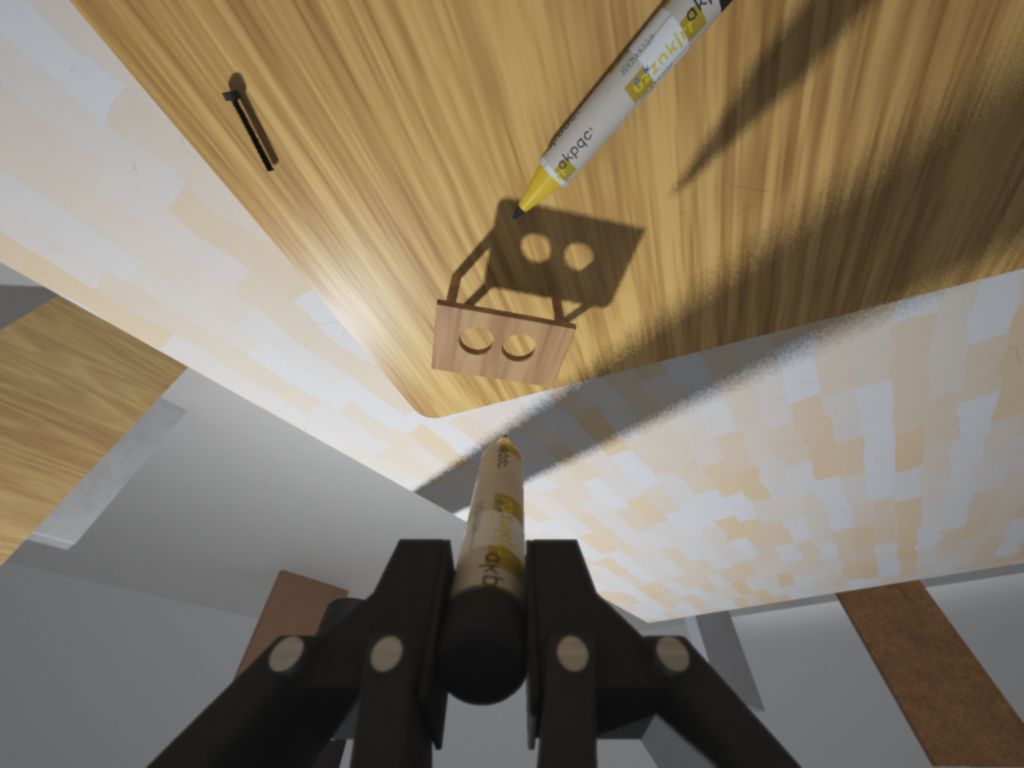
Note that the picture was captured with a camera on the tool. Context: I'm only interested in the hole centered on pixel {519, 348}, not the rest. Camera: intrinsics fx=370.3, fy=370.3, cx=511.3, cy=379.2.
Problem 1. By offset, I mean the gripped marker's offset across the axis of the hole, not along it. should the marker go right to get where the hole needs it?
yes
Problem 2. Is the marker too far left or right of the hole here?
left
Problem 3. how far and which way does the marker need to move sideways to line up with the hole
6.5 mm right
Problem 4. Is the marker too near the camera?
No
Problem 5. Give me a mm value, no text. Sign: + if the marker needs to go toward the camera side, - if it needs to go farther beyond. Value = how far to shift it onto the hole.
13.8
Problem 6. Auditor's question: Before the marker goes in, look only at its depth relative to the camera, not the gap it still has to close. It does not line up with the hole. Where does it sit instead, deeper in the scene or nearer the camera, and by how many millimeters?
Deeper in the scene, 13.8 mm
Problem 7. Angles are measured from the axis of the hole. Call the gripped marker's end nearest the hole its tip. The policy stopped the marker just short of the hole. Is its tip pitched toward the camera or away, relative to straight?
Its tip is pitched away from the camera.
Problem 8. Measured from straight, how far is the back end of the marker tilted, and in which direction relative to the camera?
31°, toward the camera
